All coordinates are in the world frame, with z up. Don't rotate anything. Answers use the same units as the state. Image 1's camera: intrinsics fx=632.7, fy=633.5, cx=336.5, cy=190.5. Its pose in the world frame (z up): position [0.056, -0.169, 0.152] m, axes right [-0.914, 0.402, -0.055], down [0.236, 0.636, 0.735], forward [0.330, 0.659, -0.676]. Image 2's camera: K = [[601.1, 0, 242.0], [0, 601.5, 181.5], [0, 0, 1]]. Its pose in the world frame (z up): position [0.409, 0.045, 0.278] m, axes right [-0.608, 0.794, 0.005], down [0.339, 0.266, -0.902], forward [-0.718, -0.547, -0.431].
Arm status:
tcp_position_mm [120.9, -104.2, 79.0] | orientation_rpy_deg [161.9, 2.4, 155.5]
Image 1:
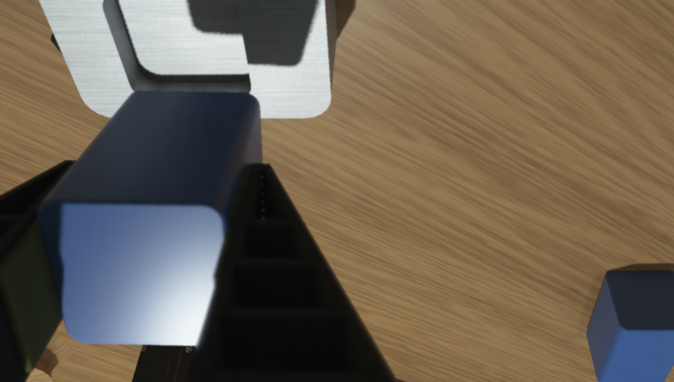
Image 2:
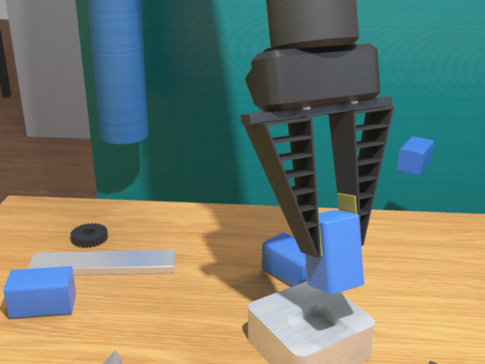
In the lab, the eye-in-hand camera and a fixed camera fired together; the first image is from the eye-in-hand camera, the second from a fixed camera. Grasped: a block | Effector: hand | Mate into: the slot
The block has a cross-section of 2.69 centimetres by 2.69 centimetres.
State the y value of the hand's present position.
-104.2 mm
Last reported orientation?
[161.9, 2.4, 155.5]
